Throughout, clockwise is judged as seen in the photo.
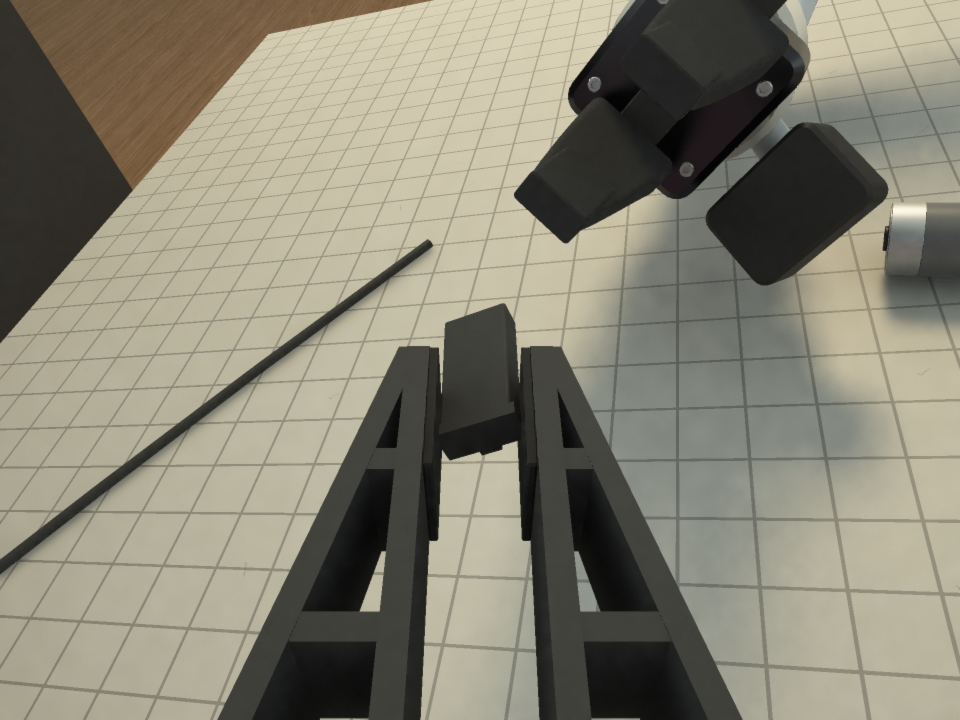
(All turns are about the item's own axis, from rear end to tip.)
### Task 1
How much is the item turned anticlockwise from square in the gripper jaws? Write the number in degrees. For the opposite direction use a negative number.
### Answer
+23

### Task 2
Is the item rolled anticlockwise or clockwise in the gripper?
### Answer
anticlockwise
